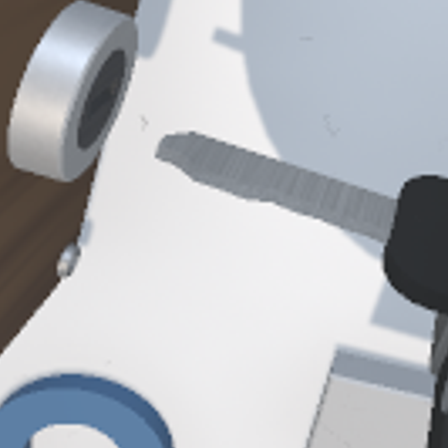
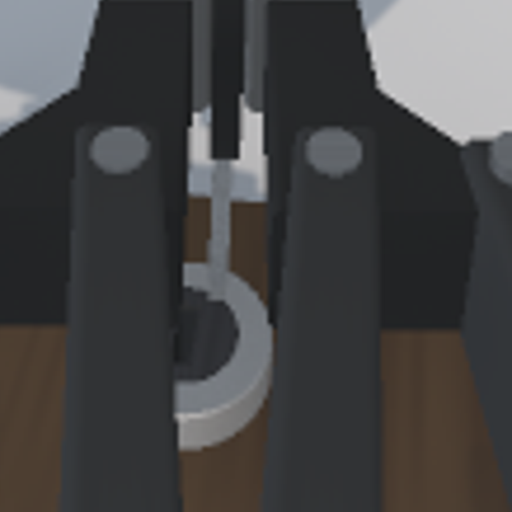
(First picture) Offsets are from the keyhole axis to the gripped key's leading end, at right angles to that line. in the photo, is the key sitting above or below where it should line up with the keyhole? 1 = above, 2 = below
2
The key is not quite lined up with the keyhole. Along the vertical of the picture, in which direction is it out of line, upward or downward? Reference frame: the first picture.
Downward
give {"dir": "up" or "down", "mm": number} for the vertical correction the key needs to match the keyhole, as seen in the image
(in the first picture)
{"dir": "up", "mm": 3.8}
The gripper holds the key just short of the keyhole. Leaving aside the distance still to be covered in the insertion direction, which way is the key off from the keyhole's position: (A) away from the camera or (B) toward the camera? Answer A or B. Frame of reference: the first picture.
A
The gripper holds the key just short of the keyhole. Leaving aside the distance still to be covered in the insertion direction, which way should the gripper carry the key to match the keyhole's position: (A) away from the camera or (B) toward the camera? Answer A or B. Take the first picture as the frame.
B
